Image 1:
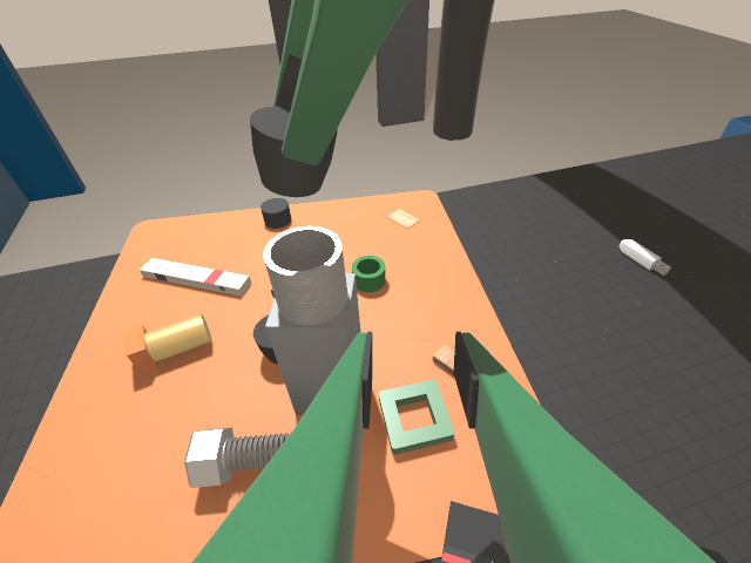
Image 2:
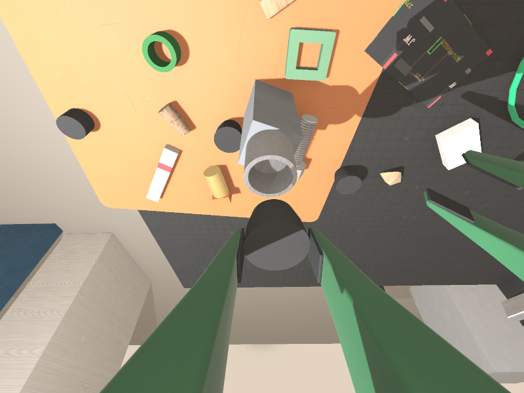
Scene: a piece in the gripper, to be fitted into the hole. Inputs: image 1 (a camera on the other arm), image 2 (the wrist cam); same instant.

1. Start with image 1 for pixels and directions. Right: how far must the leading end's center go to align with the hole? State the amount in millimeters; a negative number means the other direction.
-1
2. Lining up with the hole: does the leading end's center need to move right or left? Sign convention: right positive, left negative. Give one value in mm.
-1
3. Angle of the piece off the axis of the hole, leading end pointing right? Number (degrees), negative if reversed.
-12
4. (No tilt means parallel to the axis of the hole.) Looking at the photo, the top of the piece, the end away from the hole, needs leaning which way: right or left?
left
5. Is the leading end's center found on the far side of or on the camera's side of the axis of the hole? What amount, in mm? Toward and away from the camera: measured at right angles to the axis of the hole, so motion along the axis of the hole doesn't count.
0 mm
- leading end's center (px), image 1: (291, 181)
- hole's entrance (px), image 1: (303, 249)
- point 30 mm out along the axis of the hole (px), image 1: (292, 200)
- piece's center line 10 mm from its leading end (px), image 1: (292, 160)
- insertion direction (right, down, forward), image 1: [0.01, 0.73, 0.68]
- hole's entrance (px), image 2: (270, 177)
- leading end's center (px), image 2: (272, 217)
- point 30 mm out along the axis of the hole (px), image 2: (271, 206)
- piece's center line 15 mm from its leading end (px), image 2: (274, 232)
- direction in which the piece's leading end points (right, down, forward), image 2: [-0.04, -0.52, 0.85]
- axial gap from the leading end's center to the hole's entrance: 40 mm
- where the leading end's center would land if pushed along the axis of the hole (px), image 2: (271, 176)
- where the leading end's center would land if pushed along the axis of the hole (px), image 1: (305, 249)
